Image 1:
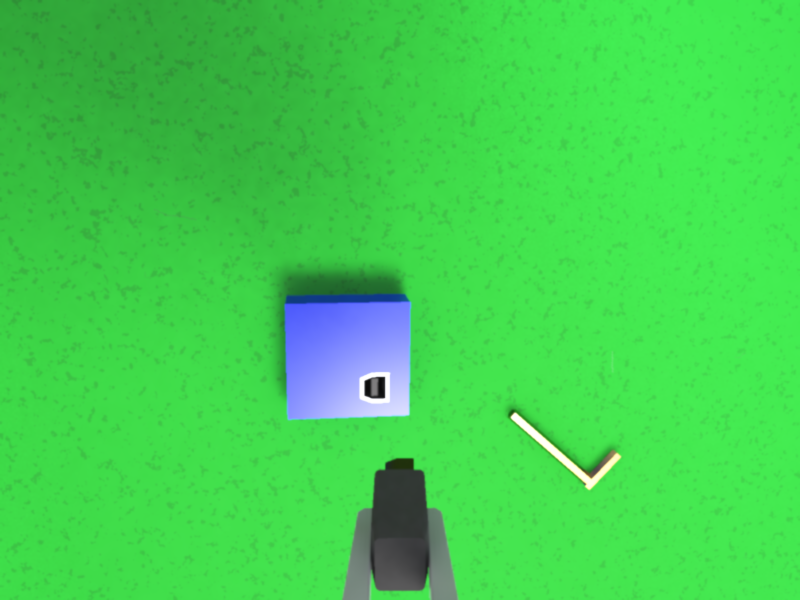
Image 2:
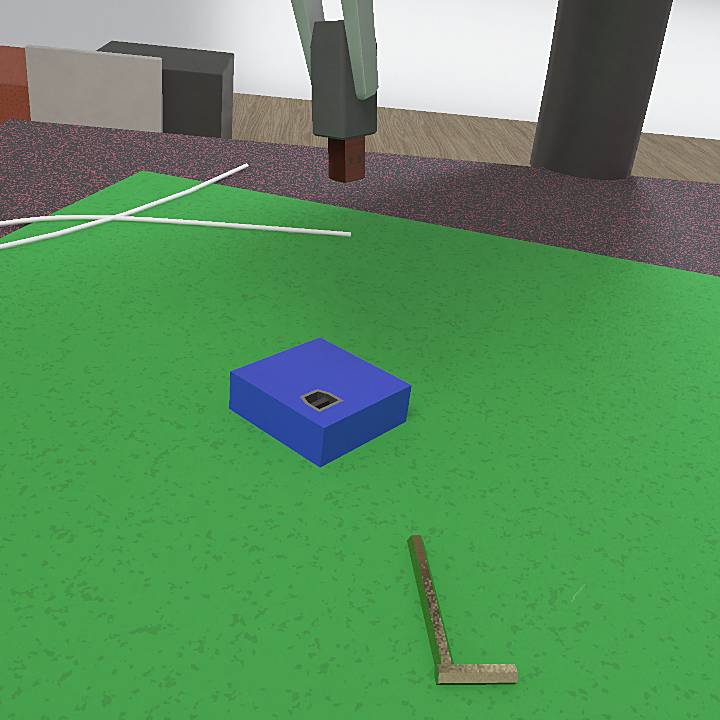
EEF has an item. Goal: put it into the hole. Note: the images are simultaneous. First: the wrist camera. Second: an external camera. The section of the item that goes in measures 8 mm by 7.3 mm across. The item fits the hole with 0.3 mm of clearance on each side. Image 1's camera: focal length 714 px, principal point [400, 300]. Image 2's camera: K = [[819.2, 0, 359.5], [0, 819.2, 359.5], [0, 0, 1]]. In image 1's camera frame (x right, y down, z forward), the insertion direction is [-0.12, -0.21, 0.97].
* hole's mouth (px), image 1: [374, 387]
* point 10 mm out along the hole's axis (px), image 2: [322, 371]
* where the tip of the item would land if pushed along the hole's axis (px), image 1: [375, 383]
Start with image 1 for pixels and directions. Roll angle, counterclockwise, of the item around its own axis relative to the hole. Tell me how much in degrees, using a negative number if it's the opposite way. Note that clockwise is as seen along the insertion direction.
+0.9
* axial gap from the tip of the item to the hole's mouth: 70 mm
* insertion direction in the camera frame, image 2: [-0.10, 0.88, 0.47]
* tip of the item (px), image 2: [345, 179]
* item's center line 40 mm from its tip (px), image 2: [343, 21]
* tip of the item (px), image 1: [399, 471]
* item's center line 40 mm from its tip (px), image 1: [400, 564]
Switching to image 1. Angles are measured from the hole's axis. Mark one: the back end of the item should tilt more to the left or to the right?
right
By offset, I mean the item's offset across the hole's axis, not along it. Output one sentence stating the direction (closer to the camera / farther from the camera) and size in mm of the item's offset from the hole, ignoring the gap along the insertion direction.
The item is 1 mm closer to the camera.
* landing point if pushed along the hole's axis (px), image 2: [323, 398]
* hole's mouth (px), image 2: [320, 399]
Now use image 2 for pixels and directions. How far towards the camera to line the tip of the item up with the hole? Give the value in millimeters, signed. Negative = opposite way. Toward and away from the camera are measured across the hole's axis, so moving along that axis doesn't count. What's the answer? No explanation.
+1
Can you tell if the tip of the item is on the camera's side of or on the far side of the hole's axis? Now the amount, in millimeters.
far side, 1 mm
